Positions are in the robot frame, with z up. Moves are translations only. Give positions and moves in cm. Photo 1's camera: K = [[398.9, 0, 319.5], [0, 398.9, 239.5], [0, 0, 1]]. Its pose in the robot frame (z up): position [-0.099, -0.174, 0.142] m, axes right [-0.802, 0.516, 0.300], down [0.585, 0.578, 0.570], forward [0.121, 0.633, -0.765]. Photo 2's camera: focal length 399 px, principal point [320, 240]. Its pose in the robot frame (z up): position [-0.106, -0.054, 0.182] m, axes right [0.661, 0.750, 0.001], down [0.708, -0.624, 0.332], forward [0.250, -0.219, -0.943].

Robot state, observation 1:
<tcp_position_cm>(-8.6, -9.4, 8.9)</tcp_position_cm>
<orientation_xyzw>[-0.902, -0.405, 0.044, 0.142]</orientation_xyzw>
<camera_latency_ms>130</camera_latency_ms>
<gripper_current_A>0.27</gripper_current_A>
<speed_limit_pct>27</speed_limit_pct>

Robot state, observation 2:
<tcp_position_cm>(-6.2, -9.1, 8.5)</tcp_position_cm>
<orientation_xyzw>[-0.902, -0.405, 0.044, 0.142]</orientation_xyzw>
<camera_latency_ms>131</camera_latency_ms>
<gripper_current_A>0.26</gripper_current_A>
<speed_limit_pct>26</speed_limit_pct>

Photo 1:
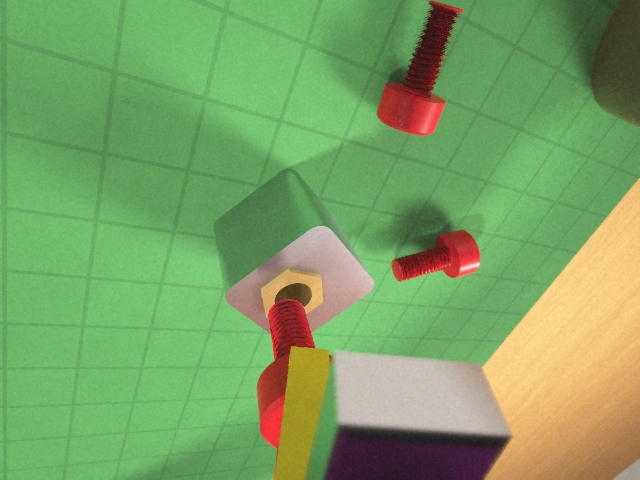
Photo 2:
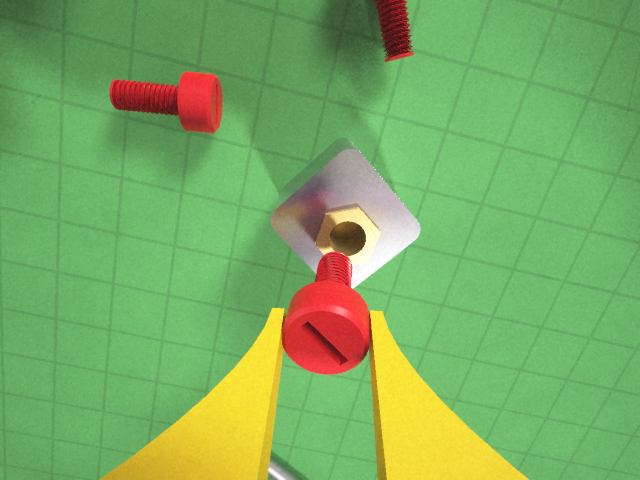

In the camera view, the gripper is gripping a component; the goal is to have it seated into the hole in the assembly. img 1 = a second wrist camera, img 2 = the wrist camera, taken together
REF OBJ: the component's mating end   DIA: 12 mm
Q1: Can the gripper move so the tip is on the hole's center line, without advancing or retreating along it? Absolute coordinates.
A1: (-6.3, -8.4, 8.5)
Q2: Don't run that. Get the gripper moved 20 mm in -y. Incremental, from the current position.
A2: (0.0, -2.0, 0.0)
